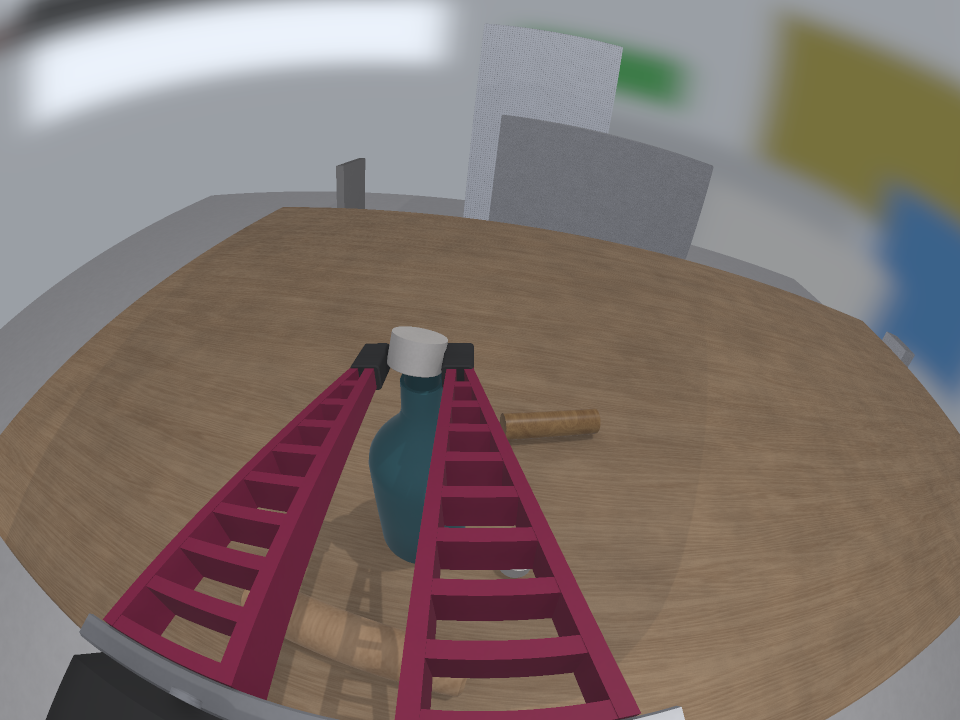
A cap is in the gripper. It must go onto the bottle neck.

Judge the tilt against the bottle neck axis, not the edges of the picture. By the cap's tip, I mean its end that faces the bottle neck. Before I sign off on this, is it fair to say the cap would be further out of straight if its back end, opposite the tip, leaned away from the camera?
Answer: Yes
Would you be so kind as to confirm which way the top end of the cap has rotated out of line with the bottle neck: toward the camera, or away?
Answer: Away
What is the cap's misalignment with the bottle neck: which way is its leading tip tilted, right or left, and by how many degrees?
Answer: Left, 10 degrees
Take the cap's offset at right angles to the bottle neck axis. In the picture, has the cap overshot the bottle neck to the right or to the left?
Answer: It has overshot to the left.
